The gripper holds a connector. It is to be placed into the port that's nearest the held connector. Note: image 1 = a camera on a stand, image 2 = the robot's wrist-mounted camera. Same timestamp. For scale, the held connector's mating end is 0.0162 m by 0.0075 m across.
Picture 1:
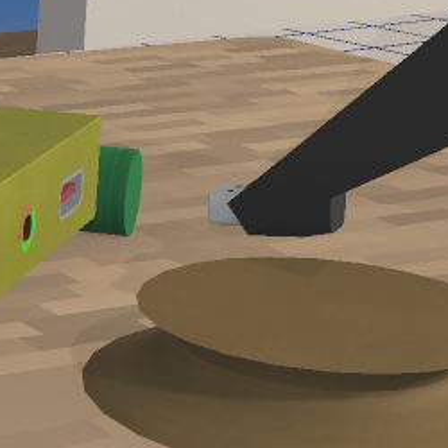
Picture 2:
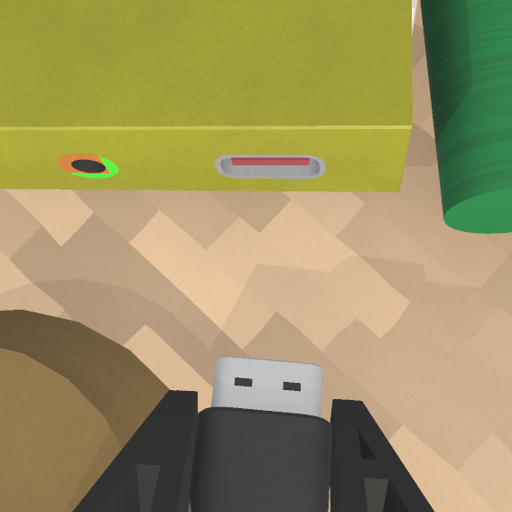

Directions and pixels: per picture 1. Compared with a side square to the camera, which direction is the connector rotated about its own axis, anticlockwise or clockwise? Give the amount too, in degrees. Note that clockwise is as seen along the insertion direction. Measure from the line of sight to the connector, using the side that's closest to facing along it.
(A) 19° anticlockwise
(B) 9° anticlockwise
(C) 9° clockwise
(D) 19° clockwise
B
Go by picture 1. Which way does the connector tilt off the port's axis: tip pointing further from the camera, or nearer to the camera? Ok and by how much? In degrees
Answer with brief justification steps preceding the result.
If it were straight, the connector would be seen about 79° from end-on
It's seen about 76° from end-on
Its tail end leans 79 - 76 = 3° nearer to the camera, so its tip points further from the camera
Answer: further, 3°
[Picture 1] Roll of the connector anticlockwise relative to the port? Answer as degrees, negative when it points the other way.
-5
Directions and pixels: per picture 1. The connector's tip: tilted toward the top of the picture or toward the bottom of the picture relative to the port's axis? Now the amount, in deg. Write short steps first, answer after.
Tip at (217, 204)
20 mm back along its center line: (308, 206)
If it were straight, that would be at (308, 215)
The difference has a component of 8.8 px toward the top of the picture
At about 4.53 px/mm, that's 8.8 / 4.53 = 1.9 mm
Its tail end leans asin(1.9 / 20) = 5° that way, so its tip points toward the bottom of the picture
Answer: down, 5°
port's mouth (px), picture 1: (70, 194)
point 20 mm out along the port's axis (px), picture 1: (155, 204)
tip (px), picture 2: (269, 365)
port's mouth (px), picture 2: (270, 166)
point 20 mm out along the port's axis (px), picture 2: (264, 281)
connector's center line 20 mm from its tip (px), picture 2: (258, 500)
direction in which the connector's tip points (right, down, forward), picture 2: [0.10, -0.92, 0.39]
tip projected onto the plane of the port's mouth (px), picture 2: (278, 164)
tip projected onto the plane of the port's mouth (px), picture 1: (73, 187)
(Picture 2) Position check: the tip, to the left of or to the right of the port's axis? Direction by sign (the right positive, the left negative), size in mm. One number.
1.4
